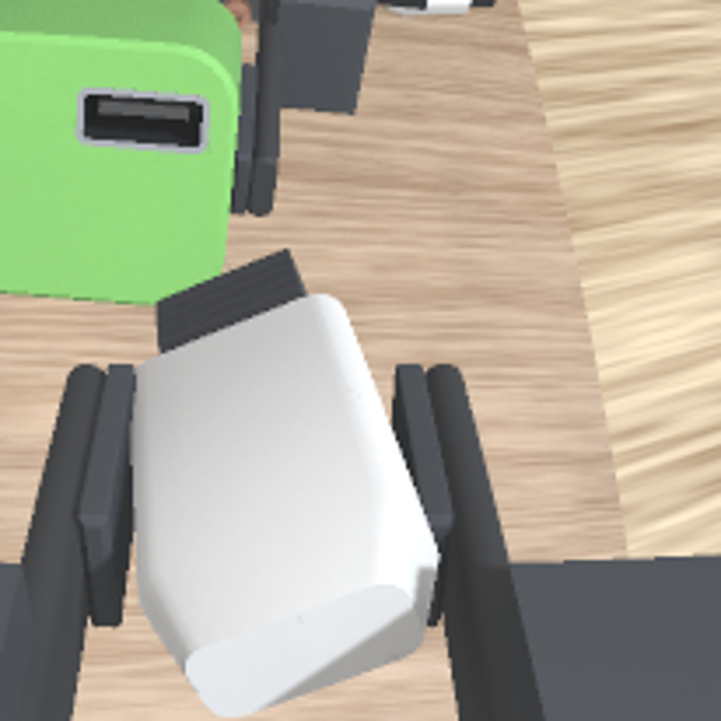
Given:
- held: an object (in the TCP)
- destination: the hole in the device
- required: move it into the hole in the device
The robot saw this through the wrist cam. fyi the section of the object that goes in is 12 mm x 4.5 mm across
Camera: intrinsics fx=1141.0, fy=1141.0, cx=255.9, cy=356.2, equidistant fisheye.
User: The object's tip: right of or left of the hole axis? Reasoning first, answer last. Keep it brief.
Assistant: Tip at (230, 295), hole at (142, 120)
Gap along the axis ≈ 29.9 mm
Pushed straight in, it lands at (236, 171)
Its miss has a component of 100.9 px right
Scale that way ≈ 9.42 px/mm
Offset = 100.9 / 9.42 = 10.7 mm
So: Right
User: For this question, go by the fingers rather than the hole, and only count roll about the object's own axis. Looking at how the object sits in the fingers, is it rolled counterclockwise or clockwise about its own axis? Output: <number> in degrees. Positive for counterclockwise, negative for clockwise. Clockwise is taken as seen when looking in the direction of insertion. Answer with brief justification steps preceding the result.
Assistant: Across its tip, its midline runs from (164, 322) to (297, 268)
Square in the fingers, that would run from (158, 299) to (301, 291)
So it's rolled about 21° counterclockwise
So: 21
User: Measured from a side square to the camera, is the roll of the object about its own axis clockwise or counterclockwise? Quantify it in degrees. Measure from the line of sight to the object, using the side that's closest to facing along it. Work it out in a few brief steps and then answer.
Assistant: Across its tip, its midline runs from (164, 322) to (297, 268)
Square to the camera, that would run from (159, 310) to (300, 280)
So it's rolled about 12° counterclockwise
So: 12° counterclockwise
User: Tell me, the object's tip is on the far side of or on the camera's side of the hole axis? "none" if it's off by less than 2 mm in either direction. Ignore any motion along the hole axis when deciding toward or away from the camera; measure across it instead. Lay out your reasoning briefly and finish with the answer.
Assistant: Tip at (230, 295), hole at (142, 120)
Gap along the axis ≈ 29.9 mm
Pushed straight in, it lands at (236, 171)
Its miss has a component of 35.4 px away from the camera
Scale that way ≈ 8.87 px/mm
Offset = 35.4 / 8.87 = 4.0 mm
So: Far side
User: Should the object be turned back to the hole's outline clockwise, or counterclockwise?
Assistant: clockwise
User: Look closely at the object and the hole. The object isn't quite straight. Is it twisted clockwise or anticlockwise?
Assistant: anticlockwise
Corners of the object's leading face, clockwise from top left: (153, 300), (287, 245), (306, 290), (175, 343)
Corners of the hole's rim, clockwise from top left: (84, 93), (203, 102), (199, 147), (82, 138)
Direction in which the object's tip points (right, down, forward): [-0.11, -0.49, 0.86]
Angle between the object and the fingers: 7°
